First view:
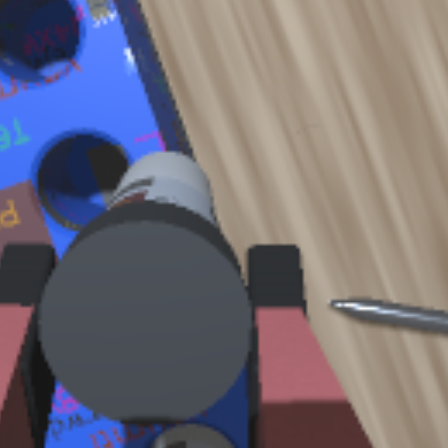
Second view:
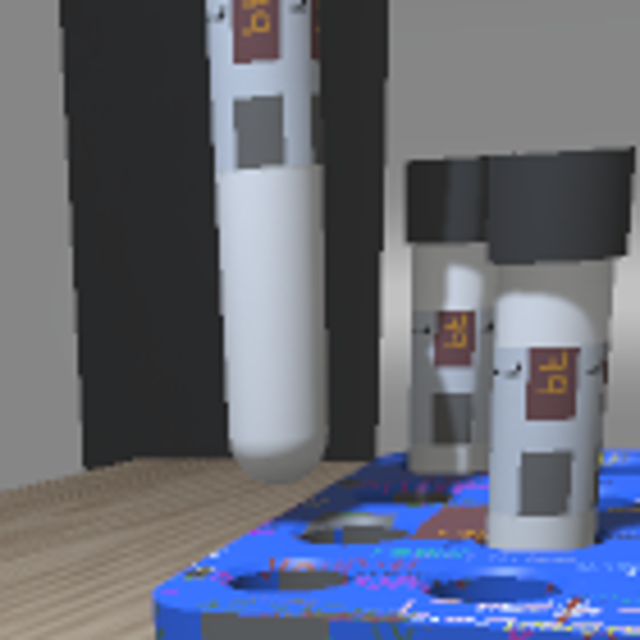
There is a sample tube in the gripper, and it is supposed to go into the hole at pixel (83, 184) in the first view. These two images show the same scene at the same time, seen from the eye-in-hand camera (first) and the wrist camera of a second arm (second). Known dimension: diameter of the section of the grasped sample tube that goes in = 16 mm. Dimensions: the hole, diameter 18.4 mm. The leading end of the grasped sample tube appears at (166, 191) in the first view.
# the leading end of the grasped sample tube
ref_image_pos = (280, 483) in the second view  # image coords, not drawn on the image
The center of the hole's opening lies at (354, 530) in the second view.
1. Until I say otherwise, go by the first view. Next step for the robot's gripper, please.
Shift the sample tube 15.7 mm to the left. Then slide it straight in.
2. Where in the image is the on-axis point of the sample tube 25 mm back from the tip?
(163, 213)
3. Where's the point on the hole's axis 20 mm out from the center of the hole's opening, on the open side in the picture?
(67, 197)
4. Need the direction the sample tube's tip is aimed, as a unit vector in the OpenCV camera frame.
[-0.03, -0.05, 1.00]
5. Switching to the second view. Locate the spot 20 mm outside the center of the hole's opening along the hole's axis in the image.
(353, 396)
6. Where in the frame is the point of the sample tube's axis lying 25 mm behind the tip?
(274, 317)
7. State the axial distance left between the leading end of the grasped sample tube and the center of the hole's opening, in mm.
5.8
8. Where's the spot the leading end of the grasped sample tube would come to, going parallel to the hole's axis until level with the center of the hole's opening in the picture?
(281, 520)
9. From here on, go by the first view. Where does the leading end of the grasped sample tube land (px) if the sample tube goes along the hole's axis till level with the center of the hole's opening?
(168, 188)
